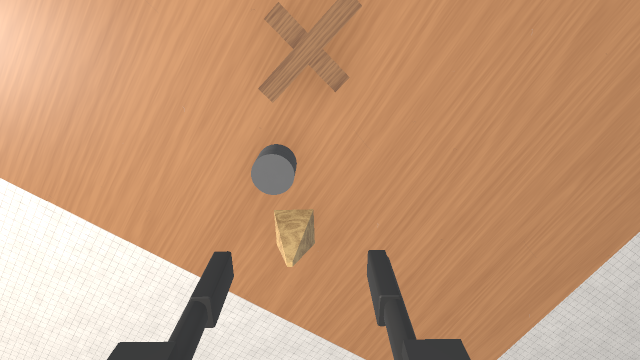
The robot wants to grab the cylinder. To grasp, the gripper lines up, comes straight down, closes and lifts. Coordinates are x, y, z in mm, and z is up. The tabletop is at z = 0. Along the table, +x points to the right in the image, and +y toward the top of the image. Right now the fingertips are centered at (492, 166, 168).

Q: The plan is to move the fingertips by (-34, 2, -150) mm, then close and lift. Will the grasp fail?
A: No.

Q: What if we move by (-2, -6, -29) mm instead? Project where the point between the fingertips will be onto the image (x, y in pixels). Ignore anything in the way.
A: (299, 243)

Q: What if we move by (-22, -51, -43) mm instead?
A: (271, 291)

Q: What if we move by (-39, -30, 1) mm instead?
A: (225, 313)

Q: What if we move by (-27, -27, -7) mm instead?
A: (251, 300)

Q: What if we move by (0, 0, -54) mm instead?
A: (304, 213)

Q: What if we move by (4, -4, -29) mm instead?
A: (309, 239)

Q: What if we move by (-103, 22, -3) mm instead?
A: (80, 221)

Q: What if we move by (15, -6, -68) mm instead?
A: (328, 212)
